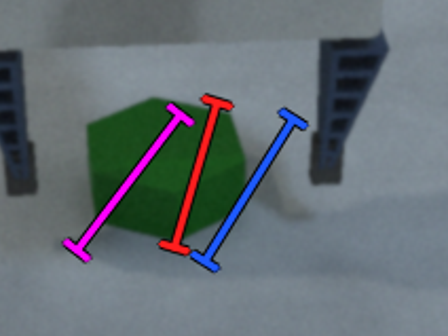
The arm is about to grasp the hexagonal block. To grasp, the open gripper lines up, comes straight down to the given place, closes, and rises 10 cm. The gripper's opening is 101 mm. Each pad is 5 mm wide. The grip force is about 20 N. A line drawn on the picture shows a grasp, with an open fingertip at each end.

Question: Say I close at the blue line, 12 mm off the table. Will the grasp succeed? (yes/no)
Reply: no
